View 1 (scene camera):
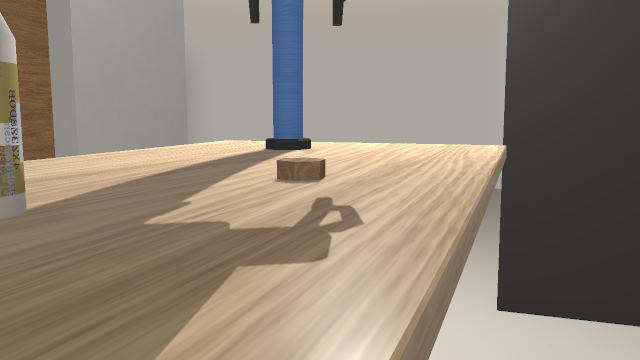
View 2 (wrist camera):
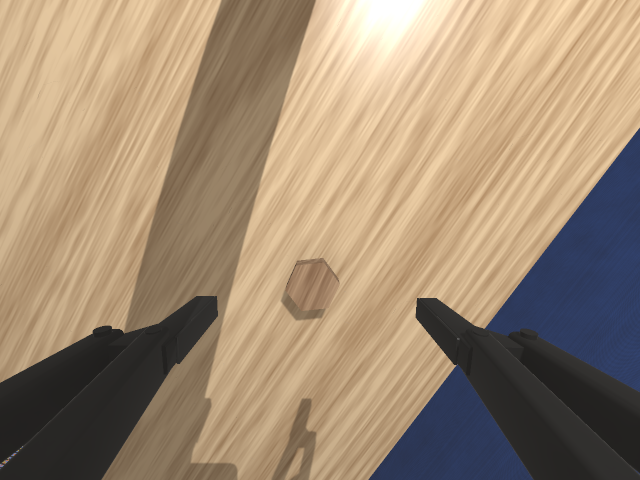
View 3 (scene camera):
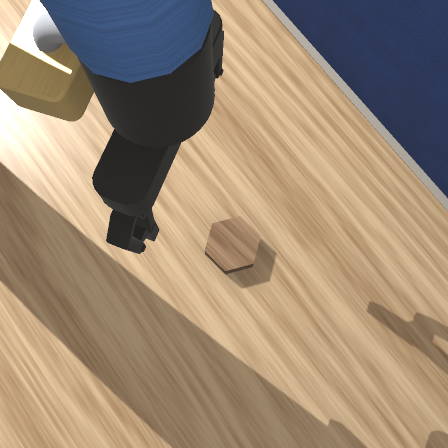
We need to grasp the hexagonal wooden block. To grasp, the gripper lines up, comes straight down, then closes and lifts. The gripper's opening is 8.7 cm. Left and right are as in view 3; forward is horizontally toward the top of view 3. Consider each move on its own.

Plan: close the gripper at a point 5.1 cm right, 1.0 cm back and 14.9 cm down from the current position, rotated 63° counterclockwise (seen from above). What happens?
The fingers miss it, and close on air.

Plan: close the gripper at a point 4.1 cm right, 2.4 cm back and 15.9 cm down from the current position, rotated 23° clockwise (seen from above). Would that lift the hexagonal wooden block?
Yes

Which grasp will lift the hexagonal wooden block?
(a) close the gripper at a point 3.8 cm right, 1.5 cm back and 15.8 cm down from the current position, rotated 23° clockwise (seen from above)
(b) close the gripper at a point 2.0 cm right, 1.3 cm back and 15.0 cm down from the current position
(a)

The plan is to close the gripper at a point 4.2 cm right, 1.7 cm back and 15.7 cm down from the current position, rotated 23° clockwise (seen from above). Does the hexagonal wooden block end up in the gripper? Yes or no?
Yes

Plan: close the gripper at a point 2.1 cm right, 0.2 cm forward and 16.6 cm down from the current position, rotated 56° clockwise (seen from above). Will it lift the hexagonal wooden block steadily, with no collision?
No.

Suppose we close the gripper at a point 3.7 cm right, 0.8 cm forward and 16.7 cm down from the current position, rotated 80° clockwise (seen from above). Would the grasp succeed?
No.

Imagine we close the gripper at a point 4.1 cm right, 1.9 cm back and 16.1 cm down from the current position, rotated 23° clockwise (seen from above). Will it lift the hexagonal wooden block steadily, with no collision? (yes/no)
yes

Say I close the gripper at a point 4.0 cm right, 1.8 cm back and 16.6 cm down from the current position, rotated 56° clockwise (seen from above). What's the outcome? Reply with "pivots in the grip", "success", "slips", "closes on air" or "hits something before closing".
success
